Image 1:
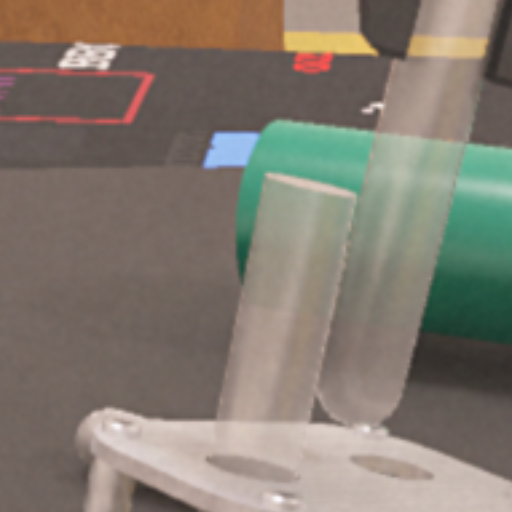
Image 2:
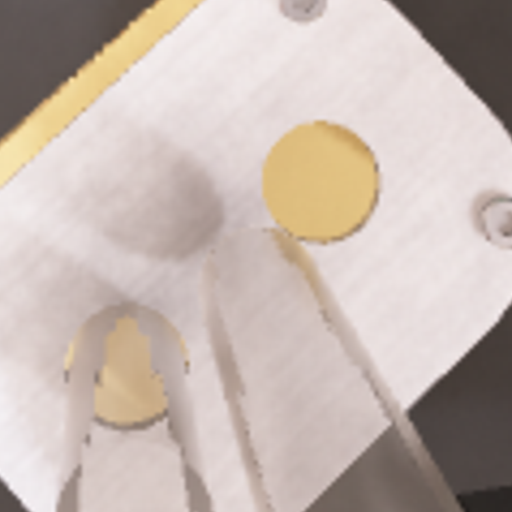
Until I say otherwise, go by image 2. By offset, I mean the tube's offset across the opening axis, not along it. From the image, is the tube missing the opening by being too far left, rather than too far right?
Yes
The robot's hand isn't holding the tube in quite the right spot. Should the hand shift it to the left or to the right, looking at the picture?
It should shift it to the right.
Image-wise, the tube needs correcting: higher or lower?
Higher
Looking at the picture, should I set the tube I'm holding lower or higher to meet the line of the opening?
higher
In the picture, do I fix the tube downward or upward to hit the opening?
Fix it upward in the picture.
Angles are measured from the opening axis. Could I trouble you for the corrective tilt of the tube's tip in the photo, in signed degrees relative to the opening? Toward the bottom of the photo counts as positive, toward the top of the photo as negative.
+5°
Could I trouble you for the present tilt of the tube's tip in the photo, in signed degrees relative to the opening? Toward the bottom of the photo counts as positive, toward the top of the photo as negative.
-5°
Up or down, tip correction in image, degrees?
Down 5°
